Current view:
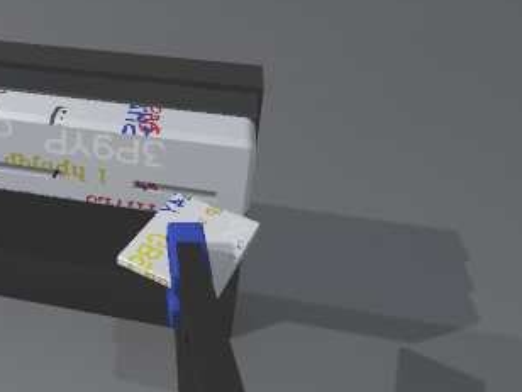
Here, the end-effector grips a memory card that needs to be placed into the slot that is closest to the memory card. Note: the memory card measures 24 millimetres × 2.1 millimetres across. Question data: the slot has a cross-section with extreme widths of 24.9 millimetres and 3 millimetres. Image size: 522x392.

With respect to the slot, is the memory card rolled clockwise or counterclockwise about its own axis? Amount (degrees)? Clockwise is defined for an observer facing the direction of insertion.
0 degrees

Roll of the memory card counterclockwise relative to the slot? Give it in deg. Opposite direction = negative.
0

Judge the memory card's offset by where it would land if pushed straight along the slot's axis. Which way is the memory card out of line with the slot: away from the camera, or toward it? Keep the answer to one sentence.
It is out of line toward the camera.

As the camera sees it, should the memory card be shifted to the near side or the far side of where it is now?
the far side

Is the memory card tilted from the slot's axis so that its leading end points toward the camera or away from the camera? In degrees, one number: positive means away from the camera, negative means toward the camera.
5

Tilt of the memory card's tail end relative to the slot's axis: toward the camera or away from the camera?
toward

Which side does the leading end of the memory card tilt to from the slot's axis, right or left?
right

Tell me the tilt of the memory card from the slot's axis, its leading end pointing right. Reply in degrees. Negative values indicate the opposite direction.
20

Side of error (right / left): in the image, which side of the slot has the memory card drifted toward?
Right

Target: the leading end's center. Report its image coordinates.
(216, 209)

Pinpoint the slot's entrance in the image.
(174, 190)

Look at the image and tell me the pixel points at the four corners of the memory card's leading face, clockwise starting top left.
(176, 191), (260, 222), (259, 229), (176, 198)

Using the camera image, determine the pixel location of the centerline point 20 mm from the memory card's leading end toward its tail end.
(185, 251)

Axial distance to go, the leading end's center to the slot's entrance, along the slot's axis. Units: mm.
14 mm

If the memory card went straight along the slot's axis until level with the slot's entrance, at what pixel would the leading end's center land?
(218, 177)

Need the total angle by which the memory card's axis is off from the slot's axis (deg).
21
